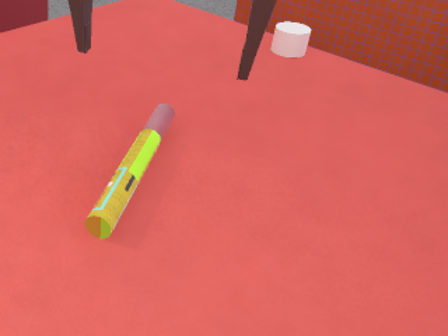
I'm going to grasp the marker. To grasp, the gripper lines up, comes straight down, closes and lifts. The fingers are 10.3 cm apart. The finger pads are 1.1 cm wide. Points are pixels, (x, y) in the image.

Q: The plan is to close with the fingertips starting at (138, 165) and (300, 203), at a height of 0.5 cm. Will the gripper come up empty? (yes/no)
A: yes
